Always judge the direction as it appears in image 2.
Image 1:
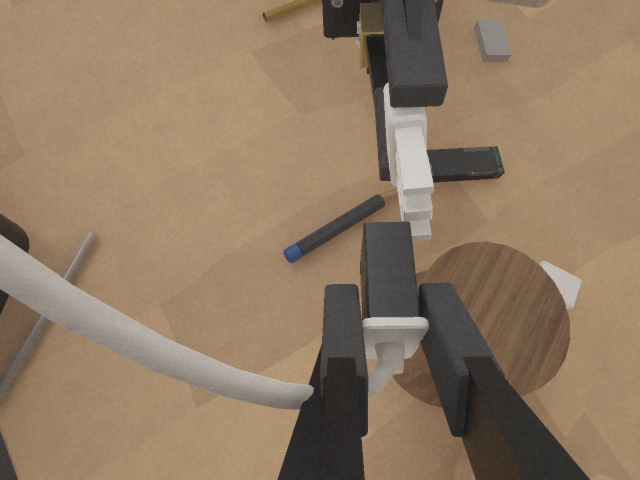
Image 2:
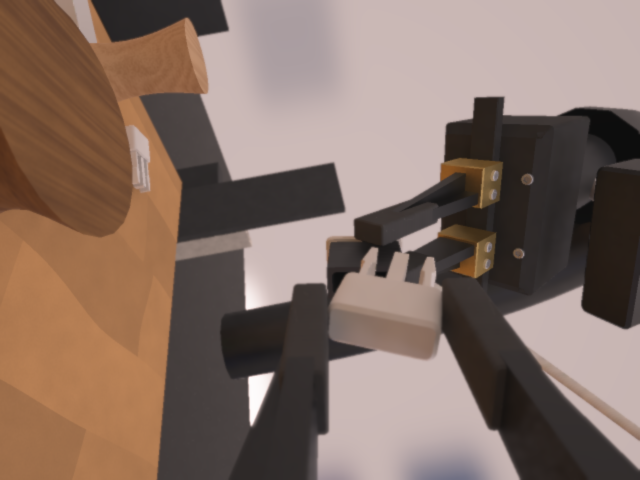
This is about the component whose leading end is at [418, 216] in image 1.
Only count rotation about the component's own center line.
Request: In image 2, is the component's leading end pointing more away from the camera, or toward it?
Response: away

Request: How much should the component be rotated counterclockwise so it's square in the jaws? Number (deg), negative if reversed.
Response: 7

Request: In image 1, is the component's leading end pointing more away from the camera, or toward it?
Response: toward

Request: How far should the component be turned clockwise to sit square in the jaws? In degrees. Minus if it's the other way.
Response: -7
